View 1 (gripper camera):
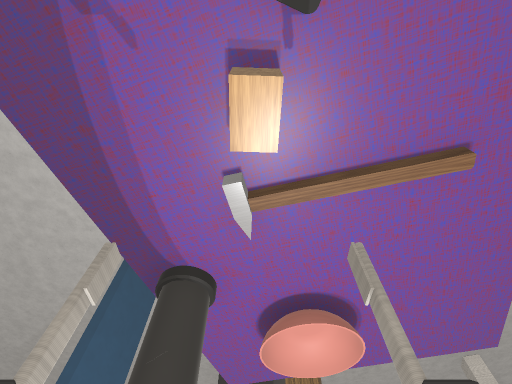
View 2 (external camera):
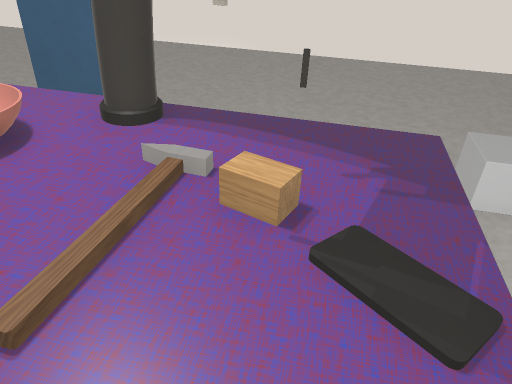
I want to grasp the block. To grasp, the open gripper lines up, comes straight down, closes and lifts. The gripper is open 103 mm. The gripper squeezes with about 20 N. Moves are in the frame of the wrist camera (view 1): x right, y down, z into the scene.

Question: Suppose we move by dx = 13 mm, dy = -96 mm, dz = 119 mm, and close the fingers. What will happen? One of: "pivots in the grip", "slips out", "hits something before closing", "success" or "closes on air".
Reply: success

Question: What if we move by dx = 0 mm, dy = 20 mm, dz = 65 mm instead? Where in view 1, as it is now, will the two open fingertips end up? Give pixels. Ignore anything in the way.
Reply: [167, 259] and [316, 259]

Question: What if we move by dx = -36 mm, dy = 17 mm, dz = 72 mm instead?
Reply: [119, 252] and [263, 252]
